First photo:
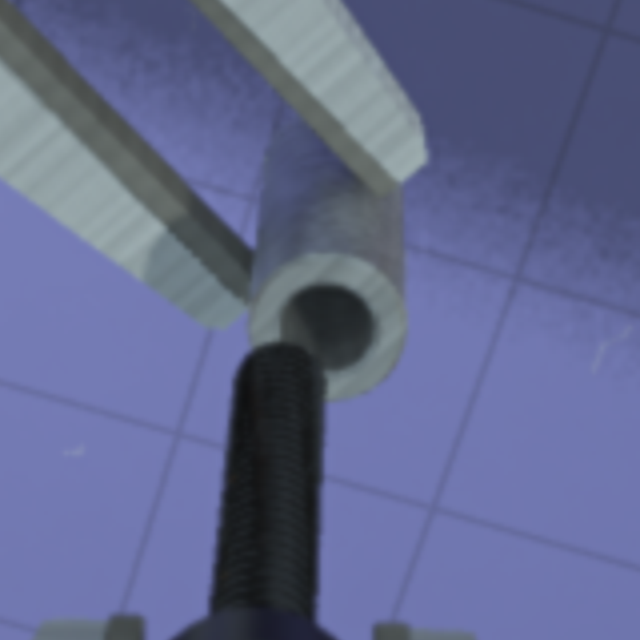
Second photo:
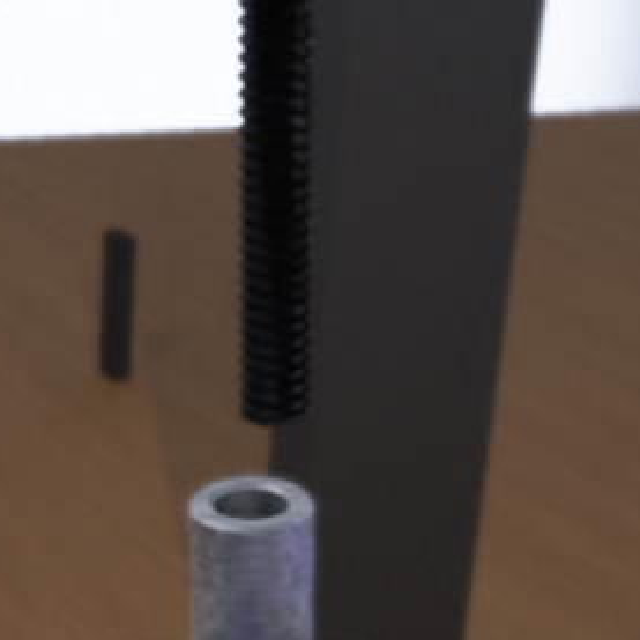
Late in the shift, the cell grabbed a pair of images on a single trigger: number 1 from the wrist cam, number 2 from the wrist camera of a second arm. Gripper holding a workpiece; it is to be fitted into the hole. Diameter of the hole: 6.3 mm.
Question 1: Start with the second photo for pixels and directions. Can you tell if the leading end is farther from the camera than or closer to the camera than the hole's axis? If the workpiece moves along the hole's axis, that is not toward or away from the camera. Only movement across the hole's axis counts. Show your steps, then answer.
The second photo: leading end at (274, 414), hole at (251, 500)
The first photo: leading end at (280, 381), hole at (326, 330)
Let g be the gap along the axis, d the offset away from the second photo's camera, and s the offset to the right in the second photo
s ≈ 2.0 mm
In the second photo it looks 6.9 mm out along the axis: 0.9 g + 0.43 d = 6.9
In the first photo it looks -2.8 mm across the axis (right is positive): 0.7 d - 0.71 s = -2.8
Solving: g = 8.6 mm, d = -2.0 mm
Final answer: closer
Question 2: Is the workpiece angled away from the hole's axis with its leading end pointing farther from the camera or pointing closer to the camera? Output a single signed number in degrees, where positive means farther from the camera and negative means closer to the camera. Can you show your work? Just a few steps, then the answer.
If it were straight, the workpiece would be seen about 67° from end-on
It's seen about 68° from end-on
Its back end leans 68 - 67 = 1° farther from the camera, so its leading end points closer to the camera
Final answer: -1
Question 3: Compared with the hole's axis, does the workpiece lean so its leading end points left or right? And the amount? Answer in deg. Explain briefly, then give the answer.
Leading end at (274, 414)
30 mm back along its center line: (275, 37)
If it were straight, that would be at (274, 37)
The difference has a component of 1.6 px right
At about 13.63 px/mm, that's 1.6 / 13.63 = 0.1 mm
Its back end leans asin(0.1 / 30) = 0° that way
Final answer: 0°
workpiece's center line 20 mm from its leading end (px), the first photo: (269, 527)
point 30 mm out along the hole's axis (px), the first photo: (319, 539)
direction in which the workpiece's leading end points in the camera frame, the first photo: [0.00, -0.35, 0.94]
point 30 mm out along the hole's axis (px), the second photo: (248, 146)
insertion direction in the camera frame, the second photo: [0.00, 0.92, 0.39]
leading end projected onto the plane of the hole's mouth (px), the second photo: (275, 511)
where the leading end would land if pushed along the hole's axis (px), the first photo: (284, 328)
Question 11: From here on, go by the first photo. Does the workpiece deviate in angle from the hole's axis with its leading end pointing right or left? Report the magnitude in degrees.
0°
